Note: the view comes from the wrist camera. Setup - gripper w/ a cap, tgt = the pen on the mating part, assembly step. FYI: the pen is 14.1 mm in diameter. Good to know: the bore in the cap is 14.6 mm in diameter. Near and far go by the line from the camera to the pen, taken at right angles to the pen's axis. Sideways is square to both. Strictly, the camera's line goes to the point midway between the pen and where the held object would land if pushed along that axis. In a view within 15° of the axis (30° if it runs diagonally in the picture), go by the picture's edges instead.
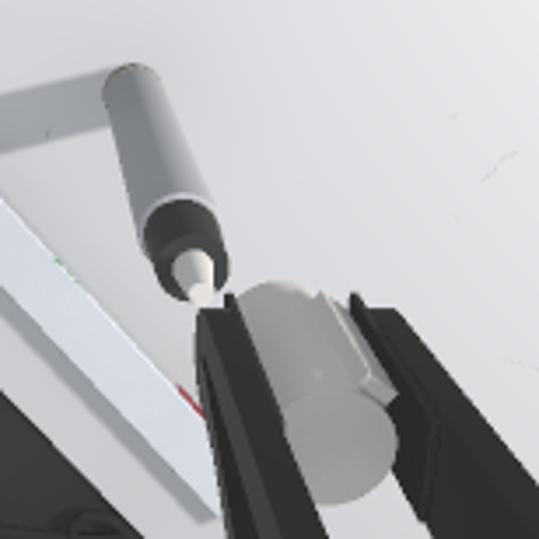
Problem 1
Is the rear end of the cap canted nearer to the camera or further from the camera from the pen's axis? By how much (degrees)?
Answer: 0°
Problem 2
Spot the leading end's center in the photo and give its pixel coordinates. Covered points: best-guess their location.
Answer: (275, 330)
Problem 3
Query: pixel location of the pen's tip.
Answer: (201, 294)
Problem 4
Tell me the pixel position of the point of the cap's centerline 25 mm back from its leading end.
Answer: (320, 428)
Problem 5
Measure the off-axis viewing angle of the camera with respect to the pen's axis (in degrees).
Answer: 29°
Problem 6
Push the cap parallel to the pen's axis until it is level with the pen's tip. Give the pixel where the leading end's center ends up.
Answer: (259, 293)
